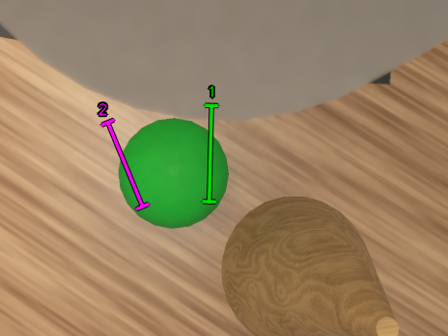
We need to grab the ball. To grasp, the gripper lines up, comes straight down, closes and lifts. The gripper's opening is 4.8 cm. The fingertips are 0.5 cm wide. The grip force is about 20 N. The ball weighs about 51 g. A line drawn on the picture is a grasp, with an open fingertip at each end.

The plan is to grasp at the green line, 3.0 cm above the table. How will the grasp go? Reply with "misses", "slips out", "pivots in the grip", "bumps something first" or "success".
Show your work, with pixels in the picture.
Open fingertips: (209, 201) and (211, 105)
Way in: a finger hits the ball at (207, 203).
Answer: bumps something first
